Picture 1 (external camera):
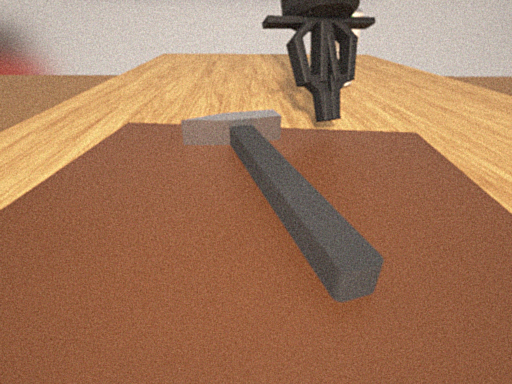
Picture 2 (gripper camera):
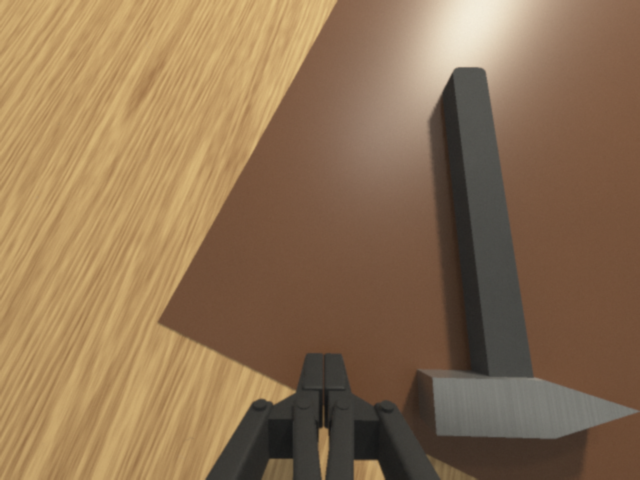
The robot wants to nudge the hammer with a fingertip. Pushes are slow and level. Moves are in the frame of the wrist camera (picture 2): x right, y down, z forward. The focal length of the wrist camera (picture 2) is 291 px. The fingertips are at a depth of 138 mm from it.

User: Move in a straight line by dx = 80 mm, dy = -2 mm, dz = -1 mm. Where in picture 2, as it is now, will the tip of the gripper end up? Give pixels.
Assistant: (492, 366)

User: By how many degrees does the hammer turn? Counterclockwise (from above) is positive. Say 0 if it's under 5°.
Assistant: 0
